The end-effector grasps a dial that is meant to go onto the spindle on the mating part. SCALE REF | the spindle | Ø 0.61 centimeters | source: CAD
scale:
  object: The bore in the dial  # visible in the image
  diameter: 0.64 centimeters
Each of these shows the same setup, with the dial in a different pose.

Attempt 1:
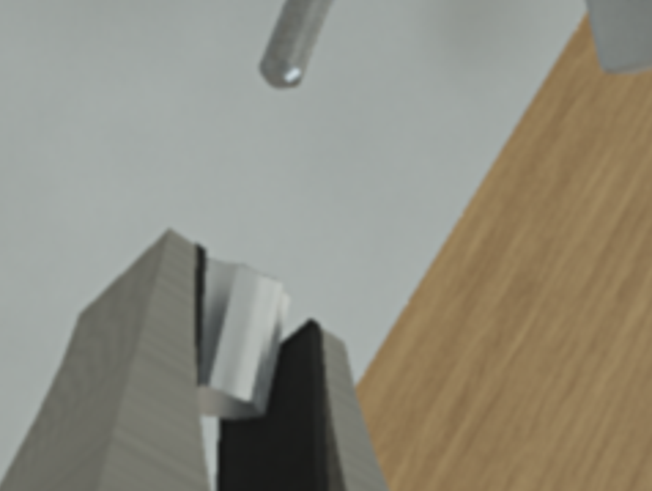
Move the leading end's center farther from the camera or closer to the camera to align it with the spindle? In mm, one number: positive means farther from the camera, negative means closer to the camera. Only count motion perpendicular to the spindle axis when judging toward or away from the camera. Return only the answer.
+1
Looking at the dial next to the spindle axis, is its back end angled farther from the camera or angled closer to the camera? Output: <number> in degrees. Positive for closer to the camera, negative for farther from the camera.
-7
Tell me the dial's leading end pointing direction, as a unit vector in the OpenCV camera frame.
[0.21, -0.91, 0.35]

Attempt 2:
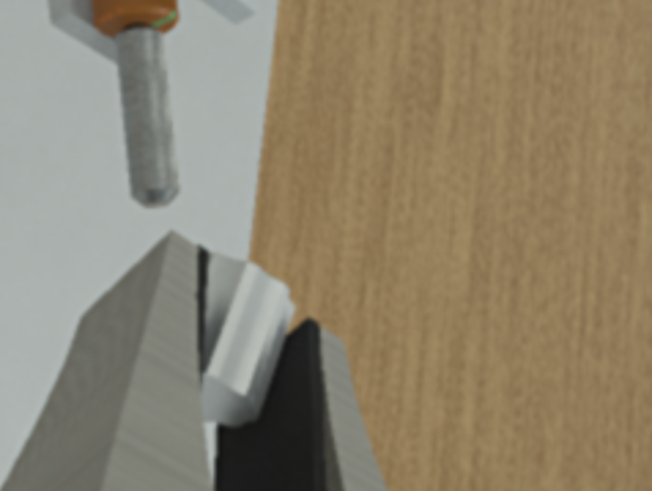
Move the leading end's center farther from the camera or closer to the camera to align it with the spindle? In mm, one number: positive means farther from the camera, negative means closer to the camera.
+1
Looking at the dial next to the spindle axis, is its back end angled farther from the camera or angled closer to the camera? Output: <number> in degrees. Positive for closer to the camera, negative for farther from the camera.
+20
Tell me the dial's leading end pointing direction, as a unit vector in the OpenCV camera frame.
[0.30, -0.83, 0.47]
